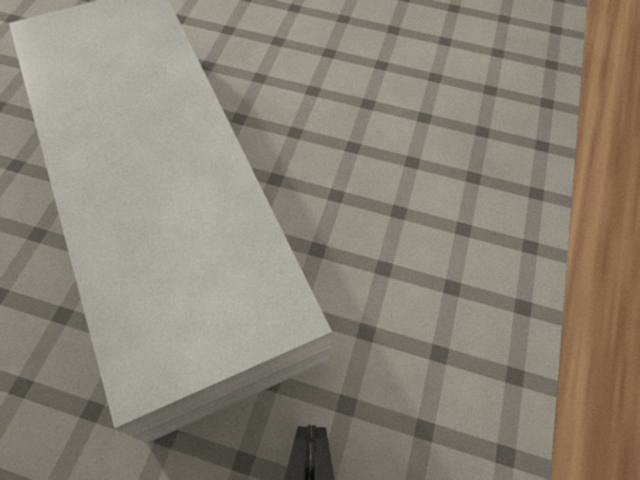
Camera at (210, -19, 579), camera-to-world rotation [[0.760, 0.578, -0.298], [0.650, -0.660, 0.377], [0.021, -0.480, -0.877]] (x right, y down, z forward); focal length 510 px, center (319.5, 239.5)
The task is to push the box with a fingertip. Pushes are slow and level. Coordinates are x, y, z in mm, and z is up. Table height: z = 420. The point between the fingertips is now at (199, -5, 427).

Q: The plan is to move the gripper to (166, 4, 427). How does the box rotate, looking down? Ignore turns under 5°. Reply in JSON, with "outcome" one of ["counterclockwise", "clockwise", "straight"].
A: {"outcome": "straight"}

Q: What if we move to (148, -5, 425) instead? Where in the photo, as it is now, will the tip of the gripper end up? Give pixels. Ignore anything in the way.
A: (186, 331)

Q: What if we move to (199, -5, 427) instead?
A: (310, 445)

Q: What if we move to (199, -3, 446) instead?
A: (315, 431)
